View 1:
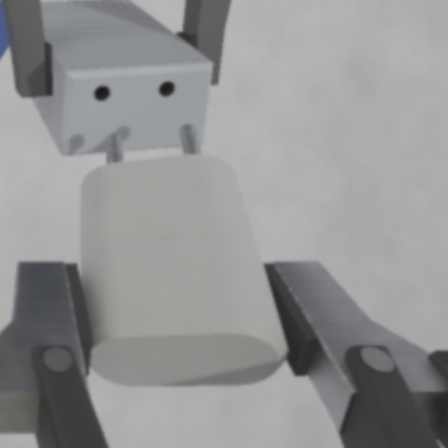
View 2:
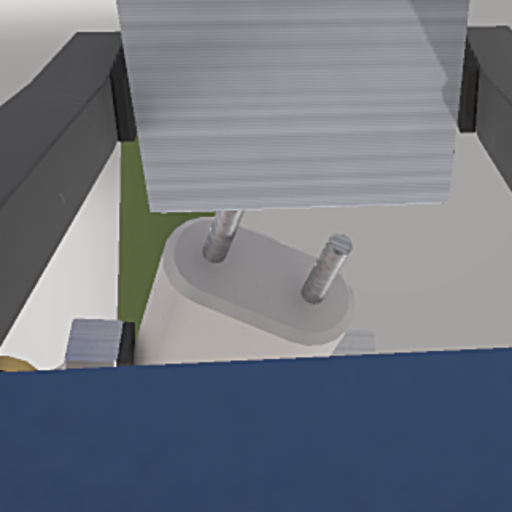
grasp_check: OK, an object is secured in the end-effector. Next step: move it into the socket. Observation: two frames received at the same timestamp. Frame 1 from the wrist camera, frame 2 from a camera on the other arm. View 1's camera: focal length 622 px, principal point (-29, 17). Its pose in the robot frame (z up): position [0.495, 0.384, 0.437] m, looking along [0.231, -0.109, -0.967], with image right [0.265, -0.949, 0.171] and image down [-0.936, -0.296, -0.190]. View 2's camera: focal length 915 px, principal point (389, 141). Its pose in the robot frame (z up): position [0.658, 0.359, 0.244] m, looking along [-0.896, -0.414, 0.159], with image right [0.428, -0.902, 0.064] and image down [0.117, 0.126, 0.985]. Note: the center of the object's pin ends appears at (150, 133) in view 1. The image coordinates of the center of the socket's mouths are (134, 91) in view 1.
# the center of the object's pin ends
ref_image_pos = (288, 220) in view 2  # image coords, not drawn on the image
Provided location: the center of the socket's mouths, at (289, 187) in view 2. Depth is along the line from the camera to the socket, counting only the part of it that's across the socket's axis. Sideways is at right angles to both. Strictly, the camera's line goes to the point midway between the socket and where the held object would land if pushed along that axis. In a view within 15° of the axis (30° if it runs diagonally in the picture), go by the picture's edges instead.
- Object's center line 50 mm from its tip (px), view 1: (173, 304)
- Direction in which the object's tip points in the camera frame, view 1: [0.15, -0.51, 0.85]
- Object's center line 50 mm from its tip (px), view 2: (225, 355)
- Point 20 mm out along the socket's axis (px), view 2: (292, 279)
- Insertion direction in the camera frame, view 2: [0.04, -0.79, -0.61]
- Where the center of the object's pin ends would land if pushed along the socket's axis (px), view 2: (286, 160)
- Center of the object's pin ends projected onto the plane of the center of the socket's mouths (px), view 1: (131, 111)
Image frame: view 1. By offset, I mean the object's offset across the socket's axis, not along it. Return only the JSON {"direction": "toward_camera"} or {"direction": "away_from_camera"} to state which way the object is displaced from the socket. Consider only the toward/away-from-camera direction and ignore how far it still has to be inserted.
{"direction": "away_from_camera"}
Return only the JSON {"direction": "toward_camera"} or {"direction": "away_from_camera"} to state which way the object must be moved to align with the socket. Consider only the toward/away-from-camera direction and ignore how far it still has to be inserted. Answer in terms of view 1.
{"direction": "toward_camera"}
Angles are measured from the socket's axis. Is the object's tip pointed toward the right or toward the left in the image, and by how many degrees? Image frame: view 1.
Toward the right, 21°
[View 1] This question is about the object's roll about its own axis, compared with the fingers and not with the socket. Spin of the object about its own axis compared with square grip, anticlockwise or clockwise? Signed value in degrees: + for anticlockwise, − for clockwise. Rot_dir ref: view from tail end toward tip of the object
17
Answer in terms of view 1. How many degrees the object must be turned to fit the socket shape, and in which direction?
17° clockwise
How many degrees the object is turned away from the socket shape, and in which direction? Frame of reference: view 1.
17° counterclockwise
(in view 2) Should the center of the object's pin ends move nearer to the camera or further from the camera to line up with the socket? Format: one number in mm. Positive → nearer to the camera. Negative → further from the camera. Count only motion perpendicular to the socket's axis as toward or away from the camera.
6
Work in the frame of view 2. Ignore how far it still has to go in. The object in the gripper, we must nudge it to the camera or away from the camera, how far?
To the camera, 6 mm.
